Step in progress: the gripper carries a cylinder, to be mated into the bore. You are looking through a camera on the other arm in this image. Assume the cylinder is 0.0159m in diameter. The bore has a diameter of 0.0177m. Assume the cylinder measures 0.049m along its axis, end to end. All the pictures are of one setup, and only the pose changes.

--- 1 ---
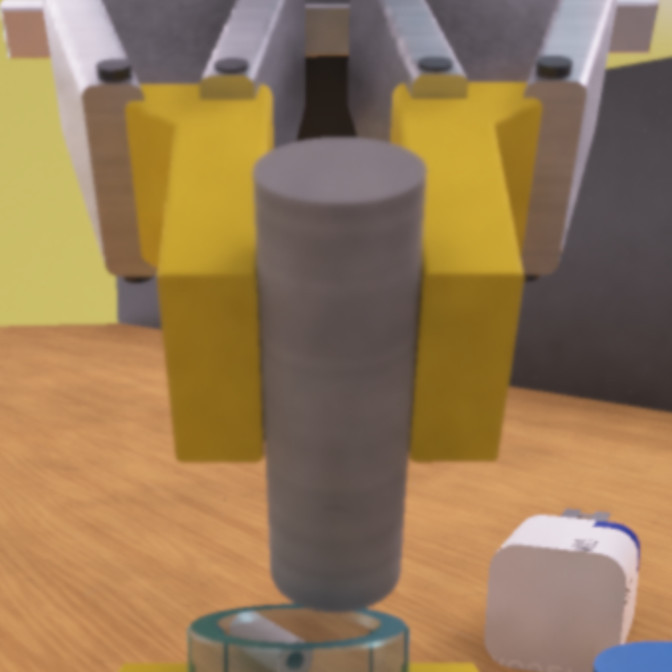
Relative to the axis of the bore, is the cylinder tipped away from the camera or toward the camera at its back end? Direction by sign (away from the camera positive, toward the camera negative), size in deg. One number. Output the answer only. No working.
-32

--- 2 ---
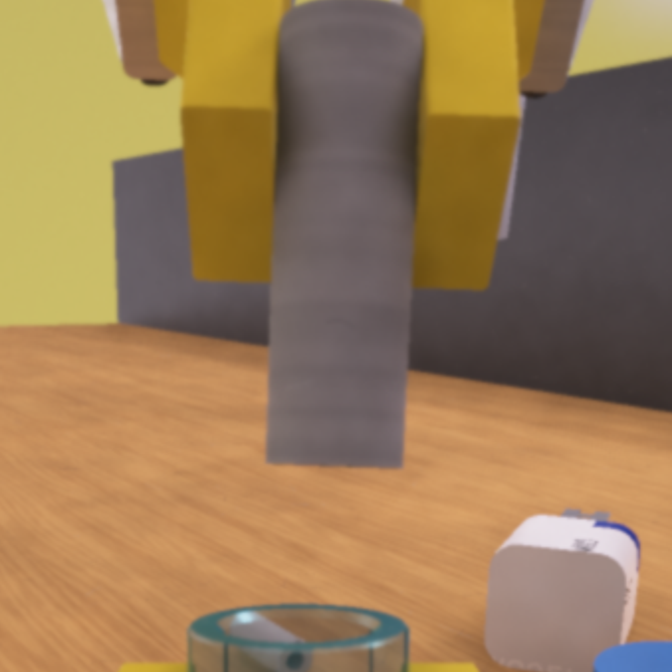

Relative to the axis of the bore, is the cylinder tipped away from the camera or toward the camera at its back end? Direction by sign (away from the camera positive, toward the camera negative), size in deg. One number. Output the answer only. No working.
4

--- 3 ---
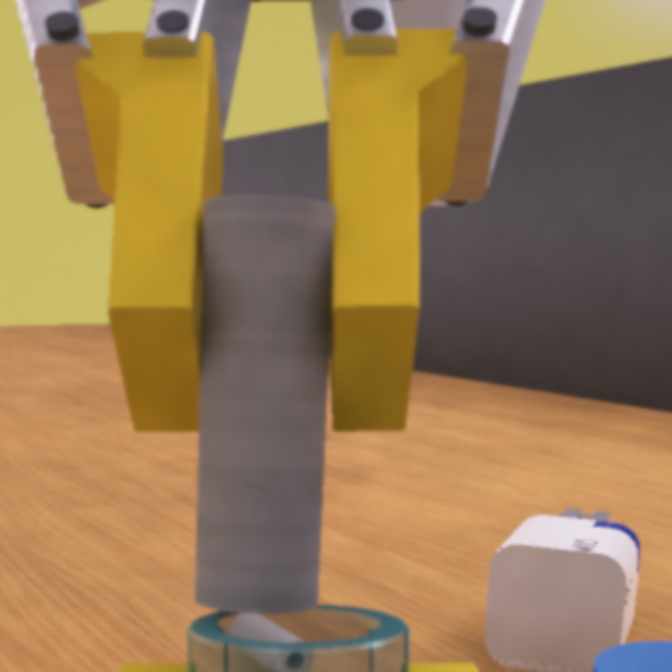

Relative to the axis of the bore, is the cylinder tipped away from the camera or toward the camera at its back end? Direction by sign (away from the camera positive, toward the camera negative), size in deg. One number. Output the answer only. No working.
0

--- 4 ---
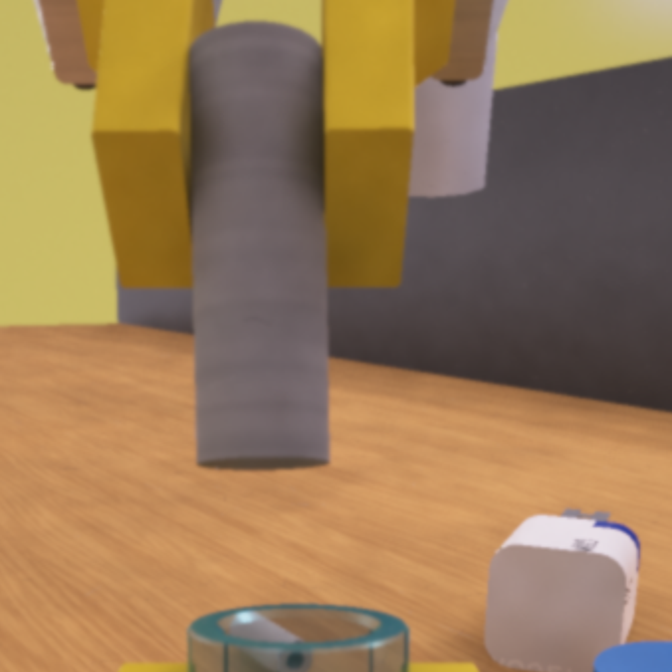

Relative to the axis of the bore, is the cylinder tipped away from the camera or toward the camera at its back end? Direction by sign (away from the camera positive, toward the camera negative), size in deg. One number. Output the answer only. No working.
10

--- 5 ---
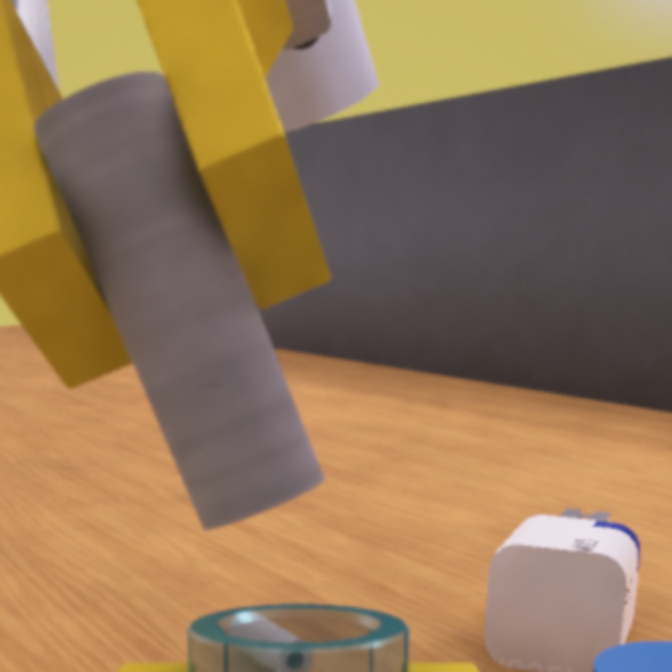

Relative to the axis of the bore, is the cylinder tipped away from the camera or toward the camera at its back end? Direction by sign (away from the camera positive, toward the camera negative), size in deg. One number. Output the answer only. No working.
-1

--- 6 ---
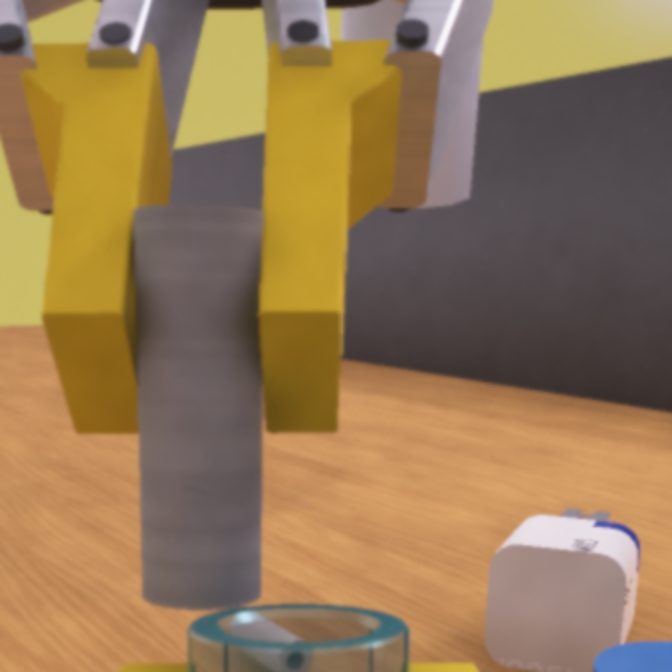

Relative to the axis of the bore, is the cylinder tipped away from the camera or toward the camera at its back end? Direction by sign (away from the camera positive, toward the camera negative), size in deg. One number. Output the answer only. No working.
-4
